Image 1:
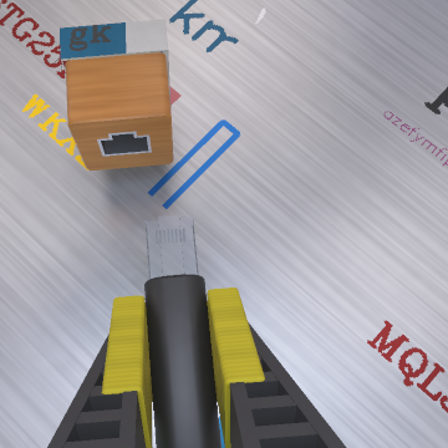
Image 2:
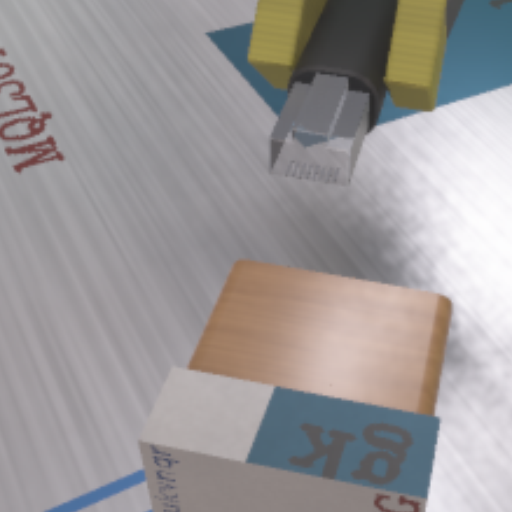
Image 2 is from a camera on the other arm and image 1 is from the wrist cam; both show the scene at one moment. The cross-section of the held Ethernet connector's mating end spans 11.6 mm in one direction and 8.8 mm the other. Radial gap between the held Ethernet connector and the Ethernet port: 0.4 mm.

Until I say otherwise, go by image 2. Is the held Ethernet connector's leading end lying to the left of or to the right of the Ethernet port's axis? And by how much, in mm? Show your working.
Tip at (309, 163), Ethernet port at (338, 346)
Gap along the axis ≈ 26.2 mm
Pushed straight in, it lands at (256, 292)
Its miss has a component of 94.9 px to the left
Scale that way ≈ 8.17 px/mm
Offset = 94.9 / 8.17 = 11.6 mm
Final answer: left, 11.6 mm
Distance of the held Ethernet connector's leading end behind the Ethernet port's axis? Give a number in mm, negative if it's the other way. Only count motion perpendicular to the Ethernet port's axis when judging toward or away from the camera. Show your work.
Image 2: tip at (309, 163), Ethernet port at (338, 346)
Image 1: tip at (169, 223), Ethernet port at (125, 145)
Let g be the gap along the axis, d the offset away from image 2's camera, and s the offset to the right in image 2
s ≈ -11.6 mm
In image 2 it looks 23.7 mm out along the axis: 0.77 g - 0.64 d - 0.04 s = 23.7
In image 1 it looks 18.6 mm out along the axis: 0.86 g + 0.48 d + 0.15 s = 18.6
Solving: g = 26.3 mm, d = -4.7 mm
Final answer: -4.7
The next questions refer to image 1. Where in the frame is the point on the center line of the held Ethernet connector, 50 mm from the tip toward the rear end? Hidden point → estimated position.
(187, 431)
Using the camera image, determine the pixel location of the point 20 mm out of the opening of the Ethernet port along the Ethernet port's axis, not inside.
(129, 214)
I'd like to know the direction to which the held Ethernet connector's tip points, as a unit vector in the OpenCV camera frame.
[-0.08, -0.97, 0.21]
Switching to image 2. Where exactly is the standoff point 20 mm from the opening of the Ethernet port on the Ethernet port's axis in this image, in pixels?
(369, 240)
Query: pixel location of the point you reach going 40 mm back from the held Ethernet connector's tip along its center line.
(363, 26)
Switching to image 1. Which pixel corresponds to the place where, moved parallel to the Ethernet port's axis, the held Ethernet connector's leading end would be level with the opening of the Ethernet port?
(161, 128)
